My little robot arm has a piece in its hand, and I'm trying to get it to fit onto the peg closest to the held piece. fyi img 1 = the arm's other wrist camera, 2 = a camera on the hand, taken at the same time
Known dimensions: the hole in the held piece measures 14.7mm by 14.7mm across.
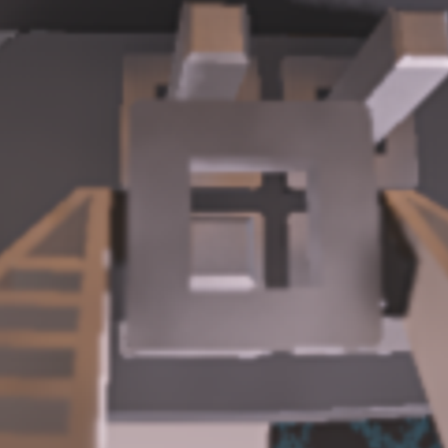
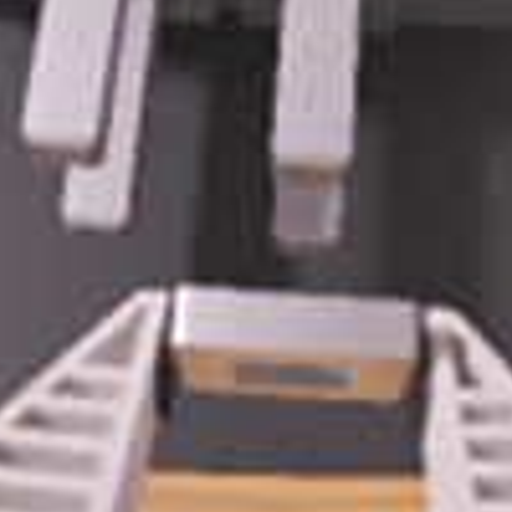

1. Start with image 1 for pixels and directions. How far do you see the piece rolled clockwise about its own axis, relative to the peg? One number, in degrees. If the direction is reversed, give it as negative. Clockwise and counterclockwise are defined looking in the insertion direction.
0

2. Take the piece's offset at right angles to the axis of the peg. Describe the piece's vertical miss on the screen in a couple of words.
Too far down

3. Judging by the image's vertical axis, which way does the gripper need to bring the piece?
Up
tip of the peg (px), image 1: (221, 249)
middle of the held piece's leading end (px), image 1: (247, 232)
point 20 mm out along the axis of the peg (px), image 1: (240, 224)
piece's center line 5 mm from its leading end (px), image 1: (253, 225)
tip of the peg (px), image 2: (310, 175)
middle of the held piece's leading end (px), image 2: (296, 323)
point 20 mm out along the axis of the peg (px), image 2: (301, 321)
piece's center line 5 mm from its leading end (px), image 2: (294, 362)
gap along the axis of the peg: 20.7 mm
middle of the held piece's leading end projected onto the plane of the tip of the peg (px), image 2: (305, 172)
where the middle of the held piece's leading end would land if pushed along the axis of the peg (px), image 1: (225, 255)
